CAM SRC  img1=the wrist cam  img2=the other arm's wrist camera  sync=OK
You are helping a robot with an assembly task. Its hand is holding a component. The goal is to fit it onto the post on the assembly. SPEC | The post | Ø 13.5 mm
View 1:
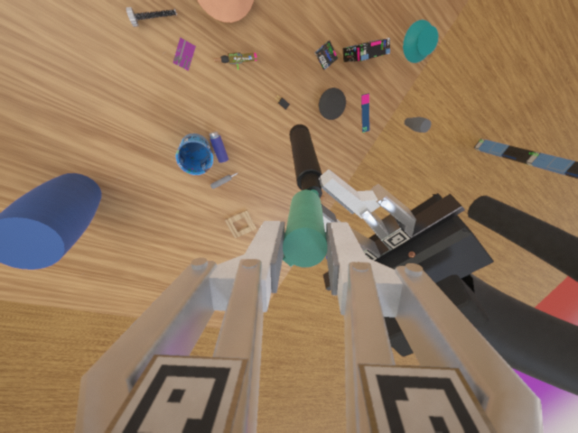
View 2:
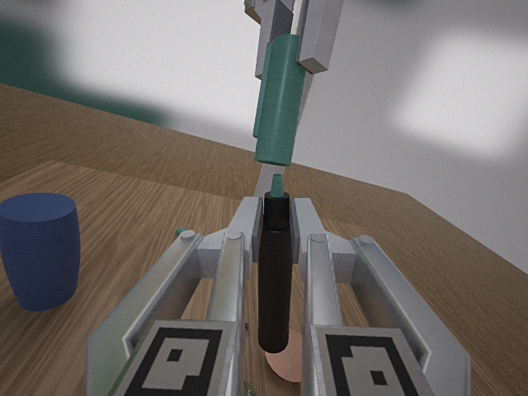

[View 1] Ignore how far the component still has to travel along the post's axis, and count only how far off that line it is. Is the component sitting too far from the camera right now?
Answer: No

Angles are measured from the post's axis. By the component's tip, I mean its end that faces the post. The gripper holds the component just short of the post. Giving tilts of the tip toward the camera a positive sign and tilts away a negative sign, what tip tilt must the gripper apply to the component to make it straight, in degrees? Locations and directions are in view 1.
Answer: +20°

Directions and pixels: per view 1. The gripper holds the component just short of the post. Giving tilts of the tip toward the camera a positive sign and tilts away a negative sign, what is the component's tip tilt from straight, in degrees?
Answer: -20°

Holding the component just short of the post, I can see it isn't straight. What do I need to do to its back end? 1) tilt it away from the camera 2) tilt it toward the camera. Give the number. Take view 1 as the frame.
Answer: 1

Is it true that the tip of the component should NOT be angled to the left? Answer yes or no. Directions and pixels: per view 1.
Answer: no

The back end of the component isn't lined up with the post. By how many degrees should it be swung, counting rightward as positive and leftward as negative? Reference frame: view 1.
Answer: +3°

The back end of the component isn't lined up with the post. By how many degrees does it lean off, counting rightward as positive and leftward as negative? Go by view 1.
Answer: -3°

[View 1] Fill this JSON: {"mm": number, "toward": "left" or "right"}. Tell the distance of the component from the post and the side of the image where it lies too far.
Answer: {"mm": 5.7, "toward": "left"}
